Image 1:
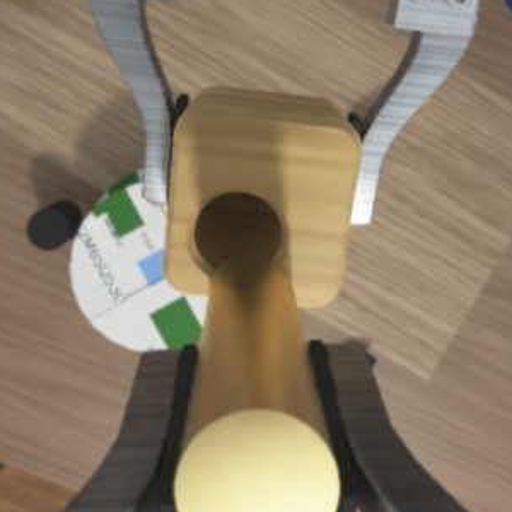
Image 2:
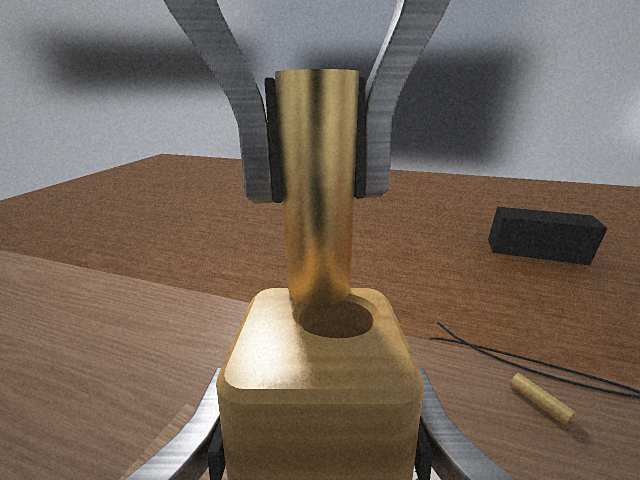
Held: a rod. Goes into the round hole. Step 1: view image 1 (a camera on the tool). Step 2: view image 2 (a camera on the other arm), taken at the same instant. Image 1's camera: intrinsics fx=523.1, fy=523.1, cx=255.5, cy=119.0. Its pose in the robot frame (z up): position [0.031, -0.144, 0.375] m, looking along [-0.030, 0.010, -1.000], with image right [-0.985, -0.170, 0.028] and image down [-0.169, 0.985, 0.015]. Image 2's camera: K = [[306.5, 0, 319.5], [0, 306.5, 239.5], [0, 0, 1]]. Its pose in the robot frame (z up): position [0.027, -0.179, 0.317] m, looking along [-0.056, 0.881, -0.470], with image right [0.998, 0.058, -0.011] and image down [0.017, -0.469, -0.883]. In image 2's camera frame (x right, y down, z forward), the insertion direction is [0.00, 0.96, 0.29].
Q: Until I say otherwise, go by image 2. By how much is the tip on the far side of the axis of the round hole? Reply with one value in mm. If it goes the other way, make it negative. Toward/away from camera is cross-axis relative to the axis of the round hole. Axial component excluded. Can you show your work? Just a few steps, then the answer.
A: Image 2: tip at [319, 286], round hole at [335, 312]
Image 1: tip at [251, 293], round hole at [237, 237]
Let g be the gap along the axis, d the offset away from image 2's camera, and s the offset to the right in image 2
s ≈ -4.6 mm
In image 2 it looks 7.1 mm out along the axis: 0.86 g + 0.51 d + 0.02 s = 7.1
In image 1 it looks 11.5 mm out along the axis: 0.41 g + 0.91 d - 0.04 s = 11.5
Solving: g = 1.3 mm, d = 11.8 mm
So: +11.8

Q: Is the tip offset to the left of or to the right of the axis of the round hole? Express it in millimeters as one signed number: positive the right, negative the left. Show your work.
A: Tip at [319, 286], round hole at [335, 312]
Gap along the axis ≈ 1.4 mm
Pushed straight in, it lands at [319, 291]
Its miss has a component of 16.8 px to the left
Scale that way ≈ 3.62 px/mm
Offset = 16.8 / 3.62 = 4.6 mm
So: -4.6

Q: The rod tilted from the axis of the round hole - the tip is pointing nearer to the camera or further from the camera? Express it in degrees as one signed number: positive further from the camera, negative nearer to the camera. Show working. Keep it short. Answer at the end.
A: If it were straight, the rod would be seen about 64° from end-on
It's seen about 56° from end-on
Its back end leans 64 - 56 = 8° nearer to the camera, so its tip points further from the camera
So: +8

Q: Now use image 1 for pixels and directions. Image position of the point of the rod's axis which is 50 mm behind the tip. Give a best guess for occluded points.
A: [256, 454]

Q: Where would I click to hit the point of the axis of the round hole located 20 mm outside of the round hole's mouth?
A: [233, 284]

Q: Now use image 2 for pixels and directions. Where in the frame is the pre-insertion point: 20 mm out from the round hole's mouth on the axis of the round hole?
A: [337, 237]

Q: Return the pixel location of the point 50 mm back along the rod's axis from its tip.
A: [317, 99]

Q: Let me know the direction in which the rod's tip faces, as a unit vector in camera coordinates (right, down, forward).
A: [0.01, 0.90, 0.43]

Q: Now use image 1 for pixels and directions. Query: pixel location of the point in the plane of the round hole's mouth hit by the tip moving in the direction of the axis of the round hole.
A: [251, 289]

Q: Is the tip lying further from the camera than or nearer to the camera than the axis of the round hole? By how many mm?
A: further, 12.2 mm
